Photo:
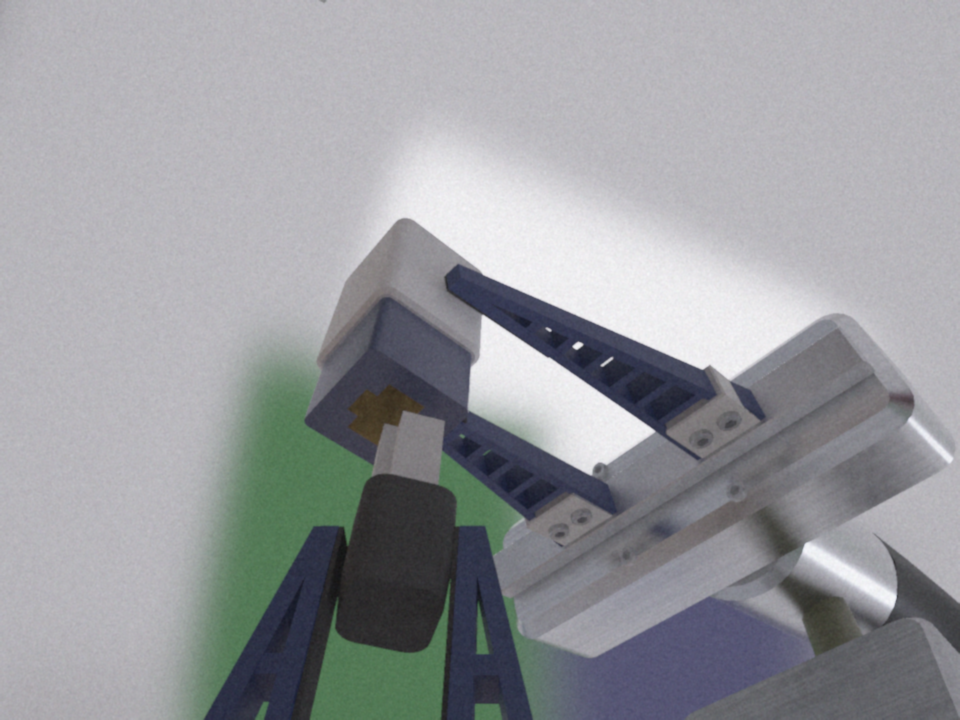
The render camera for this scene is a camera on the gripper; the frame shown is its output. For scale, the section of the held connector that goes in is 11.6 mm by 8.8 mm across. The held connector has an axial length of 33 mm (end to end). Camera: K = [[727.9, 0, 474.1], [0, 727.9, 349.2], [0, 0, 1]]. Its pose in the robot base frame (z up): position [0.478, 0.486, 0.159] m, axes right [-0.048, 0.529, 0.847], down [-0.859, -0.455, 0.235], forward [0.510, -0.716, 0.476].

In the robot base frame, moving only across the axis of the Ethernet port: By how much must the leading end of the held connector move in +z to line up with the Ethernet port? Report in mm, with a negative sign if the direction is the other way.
-4.3
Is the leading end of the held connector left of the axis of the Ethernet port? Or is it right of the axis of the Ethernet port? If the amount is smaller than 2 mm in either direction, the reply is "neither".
Right
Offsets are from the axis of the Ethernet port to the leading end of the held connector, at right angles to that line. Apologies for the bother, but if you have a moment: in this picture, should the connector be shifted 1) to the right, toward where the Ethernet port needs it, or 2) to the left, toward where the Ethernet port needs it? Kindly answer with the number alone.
2
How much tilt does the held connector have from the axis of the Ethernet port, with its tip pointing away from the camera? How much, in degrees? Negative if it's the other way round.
2
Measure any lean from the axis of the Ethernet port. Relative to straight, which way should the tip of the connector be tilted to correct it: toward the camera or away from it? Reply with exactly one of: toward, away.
toward
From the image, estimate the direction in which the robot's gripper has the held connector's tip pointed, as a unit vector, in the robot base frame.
[0.89, -0.34, 0.30]
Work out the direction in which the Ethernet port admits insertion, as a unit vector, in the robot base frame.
[0.91, -0.31, 0.29]
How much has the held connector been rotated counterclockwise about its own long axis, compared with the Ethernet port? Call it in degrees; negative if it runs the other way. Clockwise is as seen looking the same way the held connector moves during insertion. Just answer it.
24
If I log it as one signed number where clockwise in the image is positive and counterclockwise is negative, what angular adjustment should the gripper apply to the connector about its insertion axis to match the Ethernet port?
24°
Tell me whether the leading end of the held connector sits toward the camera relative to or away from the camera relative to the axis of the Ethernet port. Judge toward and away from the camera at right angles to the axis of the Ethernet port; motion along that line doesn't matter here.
Toward
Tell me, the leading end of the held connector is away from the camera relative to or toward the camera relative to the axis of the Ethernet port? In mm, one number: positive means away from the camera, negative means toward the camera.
-2.4
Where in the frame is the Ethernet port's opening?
(385, 417)
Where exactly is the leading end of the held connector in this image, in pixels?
(415, 442)
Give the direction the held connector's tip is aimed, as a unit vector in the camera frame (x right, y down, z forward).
[0.03, -0.54, 0.84]
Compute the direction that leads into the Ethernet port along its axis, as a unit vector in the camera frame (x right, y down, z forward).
[0.04, -0.57, 0.82]
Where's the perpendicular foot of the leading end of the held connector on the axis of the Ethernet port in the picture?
(378, 447)
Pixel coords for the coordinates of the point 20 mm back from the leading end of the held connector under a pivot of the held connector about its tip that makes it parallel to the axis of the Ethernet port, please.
(400, 542)
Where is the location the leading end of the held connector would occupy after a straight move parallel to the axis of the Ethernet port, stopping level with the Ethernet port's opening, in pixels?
(419, 412)
